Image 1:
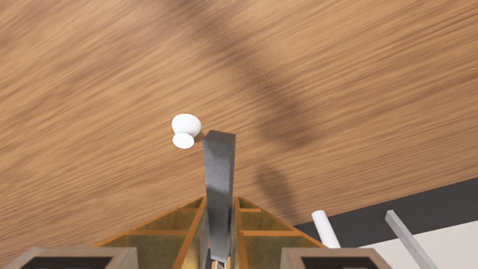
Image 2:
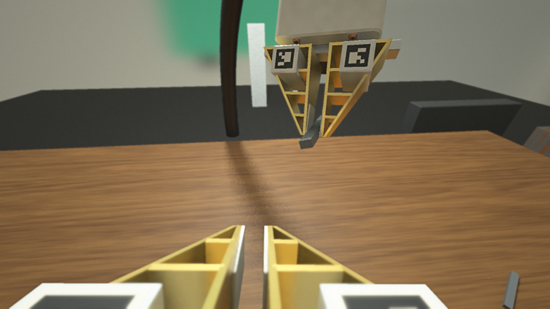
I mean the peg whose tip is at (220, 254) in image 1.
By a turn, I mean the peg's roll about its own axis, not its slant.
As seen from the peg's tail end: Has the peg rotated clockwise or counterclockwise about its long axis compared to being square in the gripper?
Clockwise

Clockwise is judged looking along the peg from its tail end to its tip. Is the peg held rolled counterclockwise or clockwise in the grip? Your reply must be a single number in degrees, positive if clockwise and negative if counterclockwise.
16

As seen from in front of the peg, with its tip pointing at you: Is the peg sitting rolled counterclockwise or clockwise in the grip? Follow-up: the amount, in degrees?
Counterclockwise, 16 degrees

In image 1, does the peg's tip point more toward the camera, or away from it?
Away
